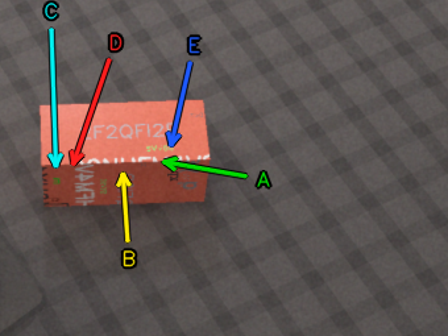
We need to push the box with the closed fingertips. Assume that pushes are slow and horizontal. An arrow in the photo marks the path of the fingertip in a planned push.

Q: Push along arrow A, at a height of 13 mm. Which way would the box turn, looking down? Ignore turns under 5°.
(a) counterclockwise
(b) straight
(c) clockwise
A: b

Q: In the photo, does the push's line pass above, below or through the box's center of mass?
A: Through it

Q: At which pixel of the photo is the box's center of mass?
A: (122, 153)

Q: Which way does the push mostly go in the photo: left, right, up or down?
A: left
